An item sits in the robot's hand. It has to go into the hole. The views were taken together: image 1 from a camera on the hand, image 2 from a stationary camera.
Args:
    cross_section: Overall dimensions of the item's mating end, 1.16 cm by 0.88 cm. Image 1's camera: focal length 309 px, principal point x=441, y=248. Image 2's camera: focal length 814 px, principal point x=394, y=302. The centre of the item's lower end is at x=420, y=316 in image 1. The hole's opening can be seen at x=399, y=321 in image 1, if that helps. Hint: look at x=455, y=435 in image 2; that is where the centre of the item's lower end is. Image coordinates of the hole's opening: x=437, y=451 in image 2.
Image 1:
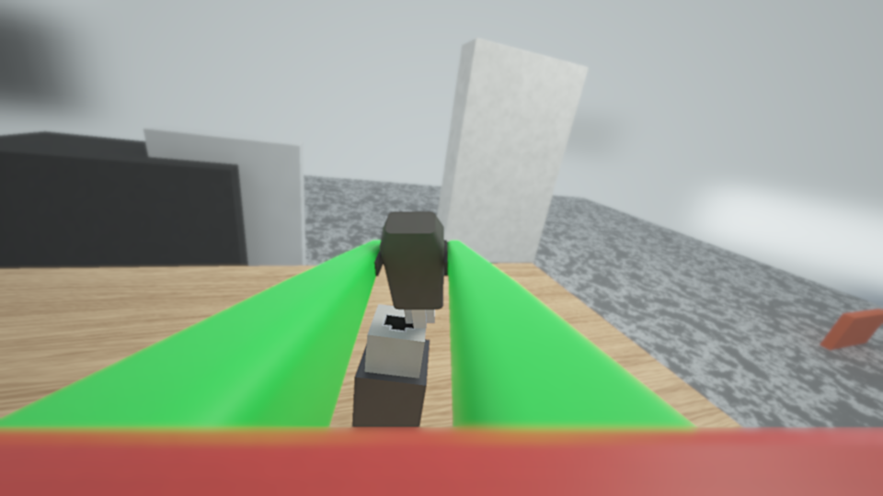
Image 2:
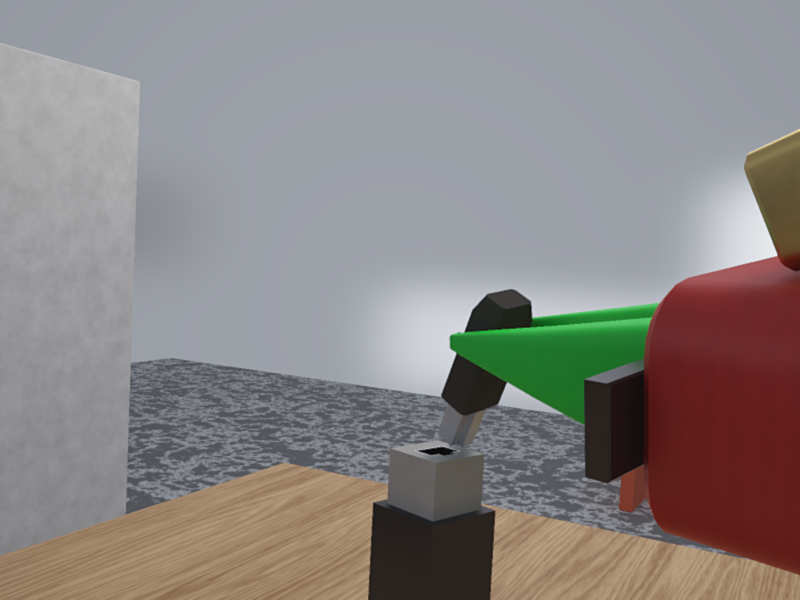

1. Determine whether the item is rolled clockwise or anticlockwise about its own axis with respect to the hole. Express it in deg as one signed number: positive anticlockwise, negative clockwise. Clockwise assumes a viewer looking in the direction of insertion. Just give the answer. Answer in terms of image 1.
3
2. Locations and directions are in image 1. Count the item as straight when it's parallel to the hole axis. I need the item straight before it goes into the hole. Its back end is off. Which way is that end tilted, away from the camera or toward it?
Toward the camera.
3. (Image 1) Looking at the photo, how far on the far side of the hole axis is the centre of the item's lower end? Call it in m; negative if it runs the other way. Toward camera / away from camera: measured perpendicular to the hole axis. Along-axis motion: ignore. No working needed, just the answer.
-0.0003
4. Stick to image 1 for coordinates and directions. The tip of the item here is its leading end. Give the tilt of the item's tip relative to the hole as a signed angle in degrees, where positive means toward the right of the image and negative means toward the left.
+8°
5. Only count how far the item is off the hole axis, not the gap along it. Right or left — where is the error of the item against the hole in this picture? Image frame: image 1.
Right
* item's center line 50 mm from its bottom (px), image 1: x=412, y=231
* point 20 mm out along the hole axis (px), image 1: x=404, y=279
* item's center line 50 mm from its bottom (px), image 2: x=504, y=309
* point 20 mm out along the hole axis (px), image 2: x=440, y=389
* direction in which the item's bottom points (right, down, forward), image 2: [-0.26, 0.84, 0.47]
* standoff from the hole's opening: 0.0041 m
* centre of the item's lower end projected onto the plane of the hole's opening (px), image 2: x=455, y=448
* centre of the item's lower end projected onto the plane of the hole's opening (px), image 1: x=419, y=324
